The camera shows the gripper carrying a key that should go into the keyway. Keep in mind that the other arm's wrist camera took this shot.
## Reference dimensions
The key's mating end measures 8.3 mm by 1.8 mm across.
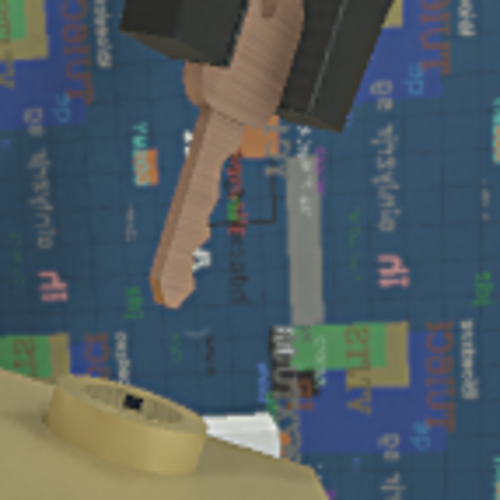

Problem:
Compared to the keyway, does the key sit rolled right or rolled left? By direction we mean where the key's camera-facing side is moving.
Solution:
Left
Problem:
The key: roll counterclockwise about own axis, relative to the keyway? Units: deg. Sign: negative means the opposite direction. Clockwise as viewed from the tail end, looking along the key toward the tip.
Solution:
-36.6
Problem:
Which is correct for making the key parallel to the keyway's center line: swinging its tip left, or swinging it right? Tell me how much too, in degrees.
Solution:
Left, 0.7°
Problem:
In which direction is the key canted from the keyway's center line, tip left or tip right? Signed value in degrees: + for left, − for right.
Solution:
-0.7
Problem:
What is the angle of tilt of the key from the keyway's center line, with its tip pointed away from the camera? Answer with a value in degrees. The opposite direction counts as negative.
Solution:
-2.4
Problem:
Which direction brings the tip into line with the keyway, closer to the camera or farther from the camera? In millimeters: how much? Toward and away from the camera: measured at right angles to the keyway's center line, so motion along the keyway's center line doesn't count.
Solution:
Unclear from this view: somewhere between 8 mm closer and 2 mm farther. I'd look again from closer, or from another side.
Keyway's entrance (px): (133, 402)
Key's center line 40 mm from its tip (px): (258, 5)
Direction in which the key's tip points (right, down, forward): [-0.29, 0.95, 0.13]
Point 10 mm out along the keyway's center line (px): (155, 332)
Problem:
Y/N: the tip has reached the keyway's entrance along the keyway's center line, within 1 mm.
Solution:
No
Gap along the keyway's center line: 14 mm
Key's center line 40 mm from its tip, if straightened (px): (263, 4)
